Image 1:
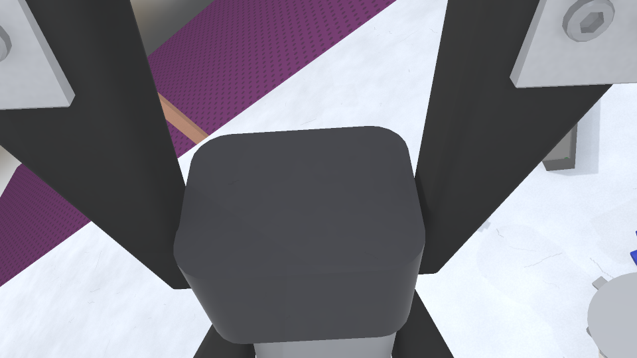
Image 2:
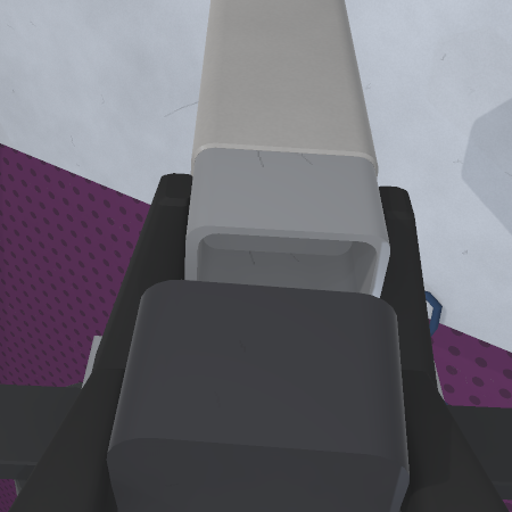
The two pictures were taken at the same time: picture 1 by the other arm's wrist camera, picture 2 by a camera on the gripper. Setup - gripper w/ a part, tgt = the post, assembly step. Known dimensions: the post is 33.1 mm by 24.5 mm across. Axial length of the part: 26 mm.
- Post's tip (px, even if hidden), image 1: (323, 282)
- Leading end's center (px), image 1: (310, 269)
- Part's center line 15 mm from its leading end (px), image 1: (304, 229)
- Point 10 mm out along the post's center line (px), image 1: (323, 256)
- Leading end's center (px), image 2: (265, 346)
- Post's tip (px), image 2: (283, 286)
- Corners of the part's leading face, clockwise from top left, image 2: (137, 275), (403, 294), (374, 407), (149, 390)
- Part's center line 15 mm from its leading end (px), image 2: (259, 430)
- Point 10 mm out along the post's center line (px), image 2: (285, 330)
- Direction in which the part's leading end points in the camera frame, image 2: [0.06, -0.70, 0.71]
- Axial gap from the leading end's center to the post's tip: 10.2 mm
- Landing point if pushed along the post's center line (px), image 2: (265, 301)
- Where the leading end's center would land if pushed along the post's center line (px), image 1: (311, 296)
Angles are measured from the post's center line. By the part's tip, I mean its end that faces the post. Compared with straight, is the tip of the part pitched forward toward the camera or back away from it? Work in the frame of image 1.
The tip is pitched back away from the camera.
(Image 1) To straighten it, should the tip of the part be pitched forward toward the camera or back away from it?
The tip should be pitched forward toward the camera.
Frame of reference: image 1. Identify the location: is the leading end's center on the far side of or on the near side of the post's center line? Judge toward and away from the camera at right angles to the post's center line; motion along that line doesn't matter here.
Near side
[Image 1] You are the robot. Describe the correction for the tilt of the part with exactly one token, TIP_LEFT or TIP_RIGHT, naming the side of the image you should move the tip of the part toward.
TIP_LEFT
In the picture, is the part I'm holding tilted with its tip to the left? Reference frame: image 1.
No
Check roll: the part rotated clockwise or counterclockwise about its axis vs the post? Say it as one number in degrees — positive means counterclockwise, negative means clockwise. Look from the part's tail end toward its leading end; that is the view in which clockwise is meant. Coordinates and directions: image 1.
2
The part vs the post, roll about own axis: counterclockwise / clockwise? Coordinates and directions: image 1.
Counterclockwise
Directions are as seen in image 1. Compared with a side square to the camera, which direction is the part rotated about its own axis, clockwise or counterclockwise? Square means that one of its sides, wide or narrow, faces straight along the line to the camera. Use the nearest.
Clockwise
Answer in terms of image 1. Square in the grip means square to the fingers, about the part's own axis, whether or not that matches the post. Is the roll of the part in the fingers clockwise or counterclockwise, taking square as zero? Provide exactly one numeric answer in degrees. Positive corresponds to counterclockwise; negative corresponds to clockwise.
-2
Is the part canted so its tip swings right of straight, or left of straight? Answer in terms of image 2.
Right
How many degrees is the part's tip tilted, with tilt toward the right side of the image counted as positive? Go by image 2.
4°
